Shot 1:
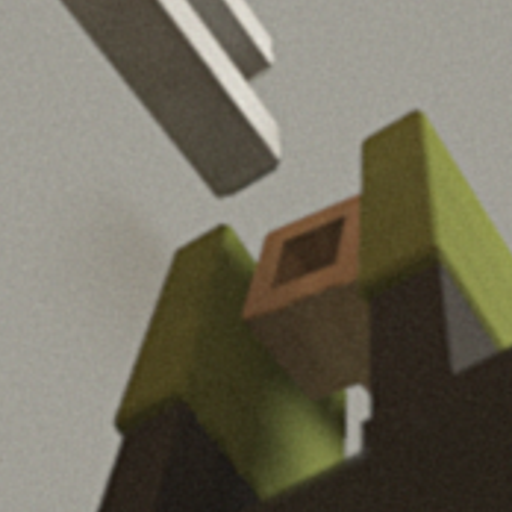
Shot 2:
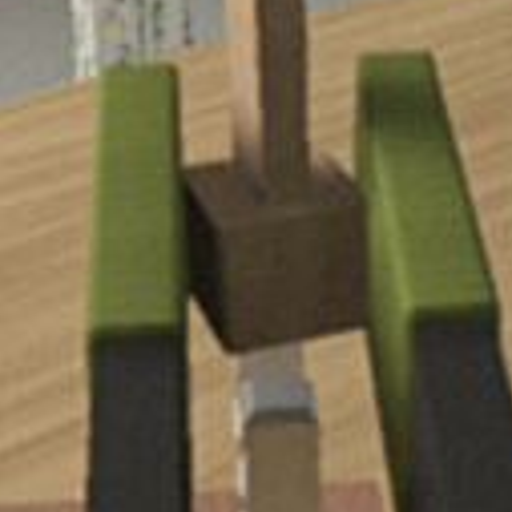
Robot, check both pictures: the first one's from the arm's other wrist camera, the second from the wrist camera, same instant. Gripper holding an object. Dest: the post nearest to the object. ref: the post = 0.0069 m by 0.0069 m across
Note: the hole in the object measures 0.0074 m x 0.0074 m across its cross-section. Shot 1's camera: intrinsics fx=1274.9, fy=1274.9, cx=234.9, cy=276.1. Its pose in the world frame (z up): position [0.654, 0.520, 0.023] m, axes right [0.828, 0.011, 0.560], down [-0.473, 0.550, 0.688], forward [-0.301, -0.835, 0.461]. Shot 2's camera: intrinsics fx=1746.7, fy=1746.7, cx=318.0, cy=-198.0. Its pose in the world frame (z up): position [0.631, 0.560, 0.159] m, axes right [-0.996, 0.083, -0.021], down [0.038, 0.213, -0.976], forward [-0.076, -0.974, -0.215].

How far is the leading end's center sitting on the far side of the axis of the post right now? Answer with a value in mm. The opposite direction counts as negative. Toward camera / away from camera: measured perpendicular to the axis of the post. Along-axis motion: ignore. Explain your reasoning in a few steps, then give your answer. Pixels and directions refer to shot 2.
Shot 2: leading end at x=277, y=307, post at x=278, y=393
Shot 1: leading end at x=308, y=252, post at x=254, y=170
Let g be the gap along the axis, d the offset away from shot 2's camera, and s the offset to the right in shot 2
s ≈ 0.2 mm
In shot 2 it looks 7.2 mm out along the axis: 0.86 g + 0.52 d = 7.2
In shot 1 it looks 9.3 mm out along the axis: 0.91 g - 0.4 d - 0.09 s = 9.3
Solving: g = 9.5 mm, d = -1.8 mm
Answer: -1.8
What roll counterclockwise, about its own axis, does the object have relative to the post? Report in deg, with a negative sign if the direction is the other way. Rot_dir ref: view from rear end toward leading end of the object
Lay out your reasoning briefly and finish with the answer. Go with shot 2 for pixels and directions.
Across its leading end, its midline runs from x=204, y=322 to x=349, y=293
Matched to the post, that would run from x=201, y=313 to x=353, y=302
So it's rolled about 14° counterclockwise
Answer: +14
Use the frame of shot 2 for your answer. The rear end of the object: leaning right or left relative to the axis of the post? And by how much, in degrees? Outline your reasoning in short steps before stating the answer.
Leading end at x=277, y=307
20 mm back along its center line: x=268, y=96
If it were straight, that would be at x=271, y=96
The difference has a component of 2.9 px left
At about 11.57 px/mm, that's 2.9 / 11.57 = 0.3 mm
Its rear end leans asin(0.3 / 20) = 1° that way, so its leading end points right
Answer: 1° left
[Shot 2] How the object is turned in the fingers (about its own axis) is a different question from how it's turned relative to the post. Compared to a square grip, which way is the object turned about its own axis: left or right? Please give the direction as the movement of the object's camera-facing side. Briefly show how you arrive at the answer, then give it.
Across its leading end, its midline runs from x=204, y=322 to x=349, y=293
Square in the fingers, that would run from x=201, y=313 to x=353, y=302
So it's rolled about 14° right
Answer: right
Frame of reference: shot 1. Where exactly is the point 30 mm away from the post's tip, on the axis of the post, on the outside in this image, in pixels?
x=414, y=380
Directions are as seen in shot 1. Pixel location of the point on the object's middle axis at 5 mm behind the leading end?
x=336, y=287
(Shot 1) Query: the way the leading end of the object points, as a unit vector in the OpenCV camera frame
[-0.57, -0.68, -0.46]
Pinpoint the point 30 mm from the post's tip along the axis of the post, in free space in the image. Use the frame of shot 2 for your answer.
x=269, y=83
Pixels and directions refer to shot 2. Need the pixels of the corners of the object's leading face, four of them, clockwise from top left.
x=184, y=287, x=324, y=260, x=376, y=328, x=225, y=360
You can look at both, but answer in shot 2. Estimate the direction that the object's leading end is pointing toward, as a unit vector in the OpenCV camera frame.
[0.03, 0.98, 0.22]
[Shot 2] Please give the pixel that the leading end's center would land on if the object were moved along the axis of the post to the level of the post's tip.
x=280, y=403
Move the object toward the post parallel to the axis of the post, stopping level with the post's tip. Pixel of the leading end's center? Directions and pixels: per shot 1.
x=253, y=180
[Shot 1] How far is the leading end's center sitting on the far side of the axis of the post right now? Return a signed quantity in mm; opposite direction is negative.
-1.7
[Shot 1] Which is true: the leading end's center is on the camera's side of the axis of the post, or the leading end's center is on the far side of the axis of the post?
camera's side
